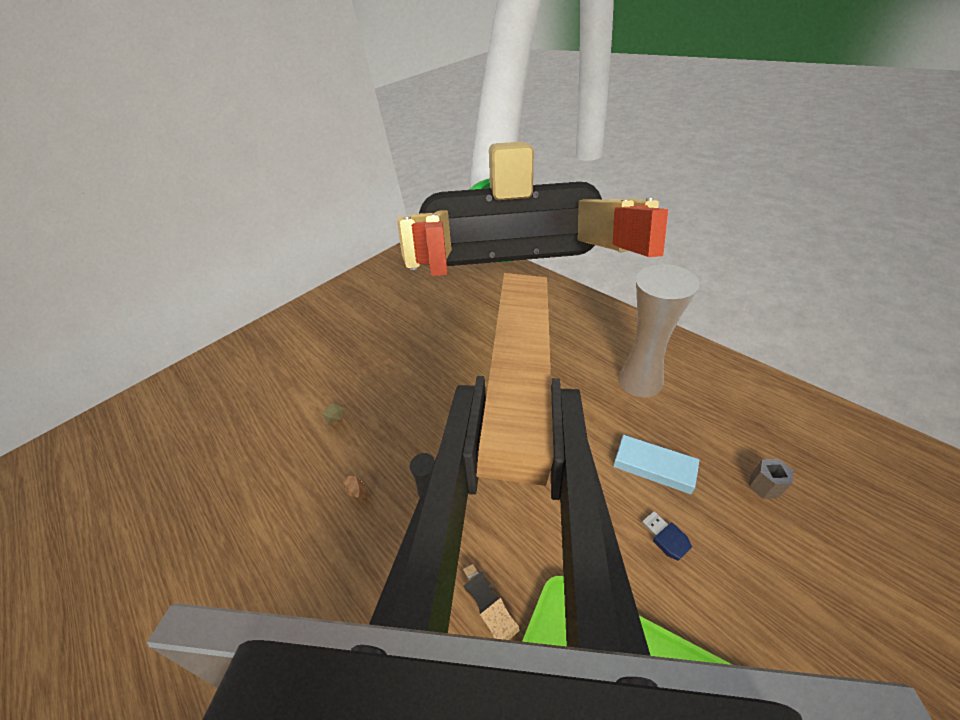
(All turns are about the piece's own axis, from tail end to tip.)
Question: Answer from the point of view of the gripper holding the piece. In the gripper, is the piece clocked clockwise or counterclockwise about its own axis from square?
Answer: Clockwise
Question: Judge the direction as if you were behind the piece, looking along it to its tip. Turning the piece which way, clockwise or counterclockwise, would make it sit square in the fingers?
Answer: Counterclockwise
